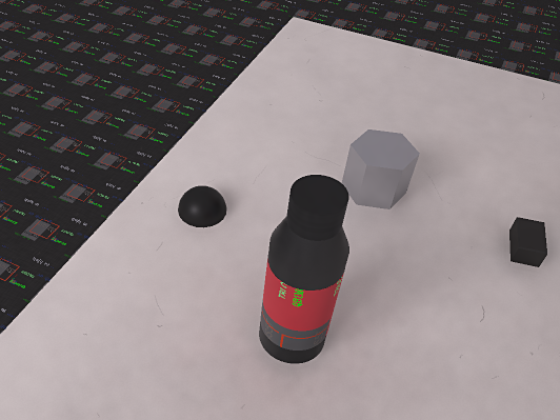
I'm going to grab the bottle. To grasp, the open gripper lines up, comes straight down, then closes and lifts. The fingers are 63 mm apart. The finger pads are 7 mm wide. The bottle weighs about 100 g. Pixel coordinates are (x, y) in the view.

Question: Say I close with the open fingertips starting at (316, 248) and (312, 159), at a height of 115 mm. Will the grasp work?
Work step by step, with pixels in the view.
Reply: Way in: clear.
The fingers overlap it by 5 mm from their tips.
Width at the pads: 27 mm
Once gripped, the pads press on it head-on.
Weight: about 100 g
Center of mass: (302, 282), 2 mm horizontally from the middle of where it's gripped
The pads can hold that.
Answer: Yes
